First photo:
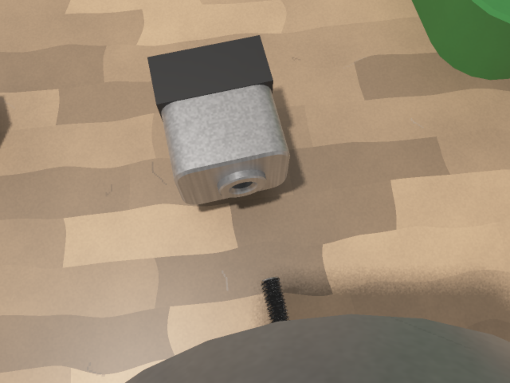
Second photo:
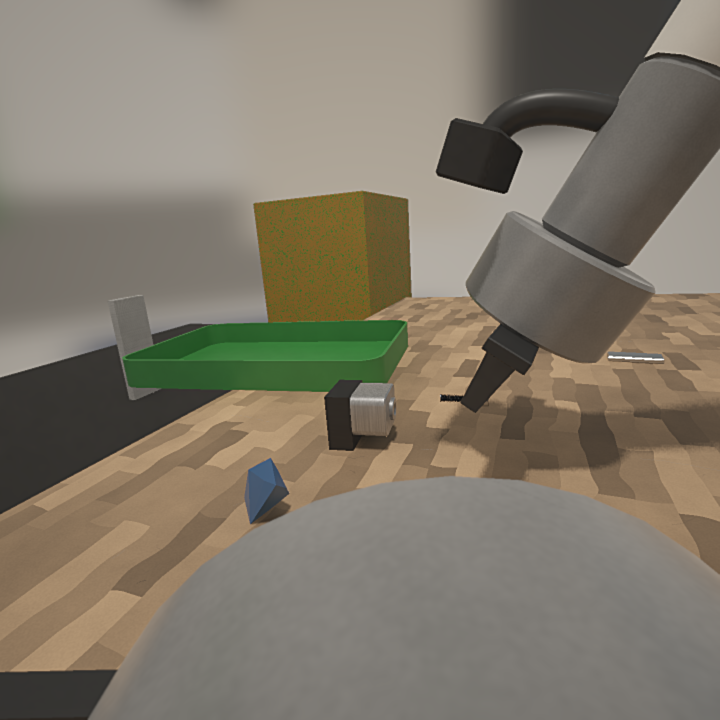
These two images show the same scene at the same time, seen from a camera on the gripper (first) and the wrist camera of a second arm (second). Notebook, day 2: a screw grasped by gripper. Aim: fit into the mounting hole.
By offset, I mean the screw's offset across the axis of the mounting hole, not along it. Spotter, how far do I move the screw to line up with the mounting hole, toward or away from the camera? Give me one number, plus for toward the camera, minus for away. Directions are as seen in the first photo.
-7.6 mm

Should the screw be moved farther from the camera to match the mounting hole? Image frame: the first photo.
Yes

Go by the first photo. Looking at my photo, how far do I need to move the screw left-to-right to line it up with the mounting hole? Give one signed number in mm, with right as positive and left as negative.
-1.0 mm

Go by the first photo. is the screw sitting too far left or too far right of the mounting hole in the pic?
too far right

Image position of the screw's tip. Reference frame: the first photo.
x=269, y=279

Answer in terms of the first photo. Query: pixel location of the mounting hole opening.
x=243, y=188

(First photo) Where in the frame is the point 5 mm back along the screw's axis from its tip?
x=274, y=300

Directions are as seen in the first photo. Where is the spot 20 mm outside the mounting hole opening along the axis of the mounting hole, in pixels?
x=260, y=258

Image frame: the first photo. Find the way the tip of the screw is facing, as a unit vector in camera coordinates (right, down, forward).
[-0.23, -0.92, 0.33]

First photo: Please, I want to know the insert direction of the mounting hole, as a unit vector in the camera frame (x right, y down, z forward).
[-0.23, -0.91, 0.34]

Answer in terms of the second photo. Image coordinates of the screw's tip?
x=440, y=397

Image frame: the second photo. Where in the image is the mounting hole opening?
x=395, y=408

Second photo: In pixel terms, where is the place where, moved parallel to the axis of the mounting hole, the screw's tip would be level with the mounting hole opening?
x=394, y=396

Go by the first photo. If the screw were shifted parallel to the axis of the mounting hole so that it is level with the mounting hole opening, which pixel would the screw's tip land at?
x=244, y=177
